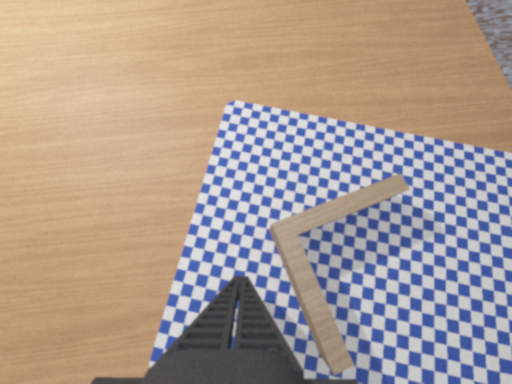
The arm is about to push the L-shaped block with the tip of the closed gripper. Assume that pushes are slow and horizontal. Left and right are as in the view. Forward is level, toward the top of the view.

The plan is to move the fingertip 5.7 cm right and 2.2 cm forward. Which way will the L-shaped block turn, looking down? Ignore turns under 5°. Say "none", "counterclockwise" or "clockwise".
none
